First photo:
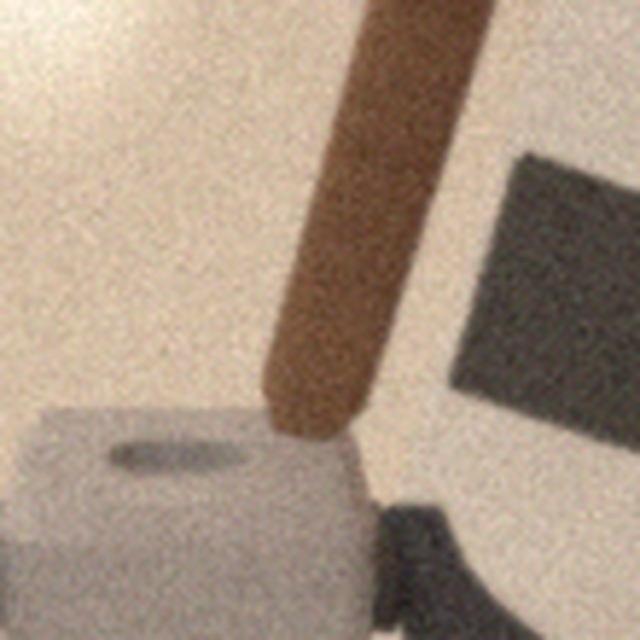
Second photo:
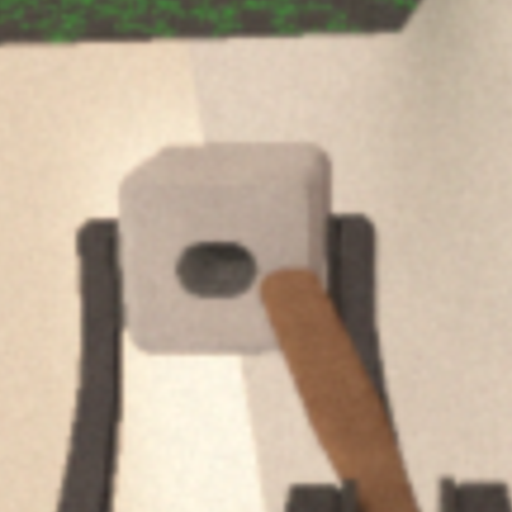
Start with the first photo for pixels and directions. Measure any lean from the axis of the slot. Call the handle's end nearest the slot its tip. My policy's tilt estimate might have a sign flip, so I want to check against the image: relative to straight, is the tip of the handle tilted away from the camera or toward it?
The tip is tilted away from the camera.
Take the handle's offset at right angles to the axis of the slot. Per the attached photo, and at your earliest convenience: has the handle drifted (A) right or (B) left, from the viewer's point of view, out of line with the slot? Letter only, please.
A
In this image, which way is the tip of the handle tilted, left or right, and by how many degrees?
Left, 13 degrees
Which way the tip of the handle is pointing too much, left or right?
It points too much to the left.
